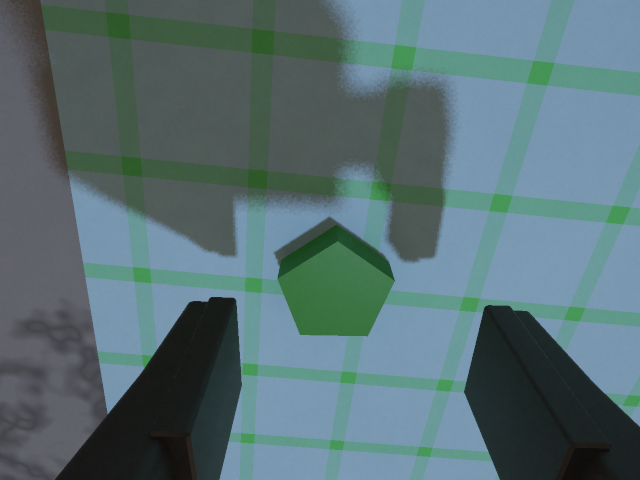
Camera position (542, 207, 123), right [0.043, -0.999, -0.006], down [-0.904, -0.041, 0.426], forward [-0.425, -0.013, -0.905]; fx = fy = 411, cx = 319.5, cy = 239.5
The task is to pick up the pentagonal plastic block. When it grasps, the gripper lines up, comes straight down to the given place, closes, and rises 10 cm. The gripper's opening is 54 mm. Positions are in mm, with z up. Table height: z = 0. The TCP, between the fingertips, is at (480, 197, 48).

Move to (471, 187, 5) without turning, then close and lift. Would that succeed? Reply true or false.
false
